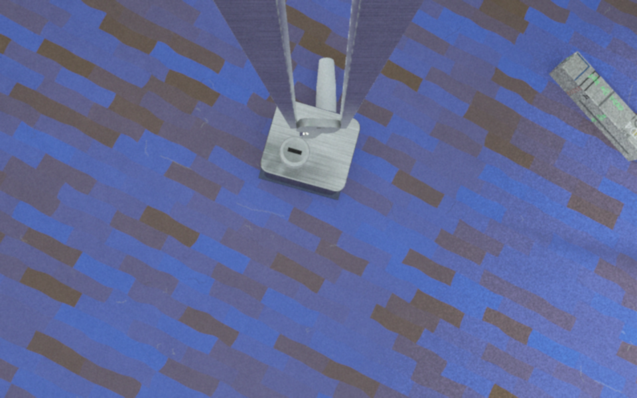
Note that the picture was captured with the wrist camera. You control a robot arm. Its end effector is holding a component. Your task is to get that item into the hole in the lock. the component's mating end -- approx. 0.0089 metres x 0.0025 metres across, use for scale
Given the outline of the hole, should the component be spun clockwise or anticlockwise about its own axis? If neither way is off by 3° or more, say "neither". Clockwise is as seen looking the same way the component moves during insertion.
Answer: Clockwise

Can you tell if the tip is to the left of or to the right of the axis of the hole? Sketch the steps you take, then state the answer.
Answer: Tip at (305,136), hole at (294,151)
Gap along the axis ≈ 42.8 mm
Pushed straight in, it lands at (302,152)
Its miss has a component of 7.6 px to the right
Scale that way ≈ 1.56 px/mm
Offset = 7.6 / 1.56 = 4.9 mm
Answer: Right

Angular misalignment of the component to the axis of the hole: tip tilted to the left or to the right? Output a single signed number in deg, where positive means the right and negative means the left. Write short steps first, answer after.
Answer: Tip at (305,136)
30 mm back along its center line: (316,127)
If it were straight, that would be at (309,121)
The difference has a component of 7.5 px to the right
At about 2.18 px/mm, that's 7.5 / 2.18 = 3.4 mm
Its top leans asin(3.4 / 30) = 7° that way, so its tip points to the left
Answer: -7

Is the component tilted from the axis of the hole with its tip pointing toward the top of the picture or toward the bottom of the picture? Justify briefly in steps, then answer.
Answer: Tip at (305,136)
30 mm back along its center line: (316,127)
If it were straight, that would be at (309,121)
The difference has a component of 5.9 px toward the bottom of the picture
At about 2.14 px/mm, that's 5.9 / 2.14 = 2.8 mm
Its top leans asin(2.8 / 30) = 5° that way, so its tip points toward the top of the picture
Answer: Up

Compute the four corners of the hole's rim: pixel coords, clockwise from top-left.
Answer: (288,147), (302,151), (301,155), (287,151)

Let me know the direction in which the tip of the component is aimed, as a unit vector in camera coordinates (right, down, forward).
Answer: [-0.20, -0.01, 0.98]

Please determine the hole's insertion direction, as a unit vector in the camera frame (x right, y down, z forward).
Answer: [-0.08, 0.08, 0.99]

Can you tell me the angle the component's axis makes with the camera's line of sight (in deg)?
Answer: 12°
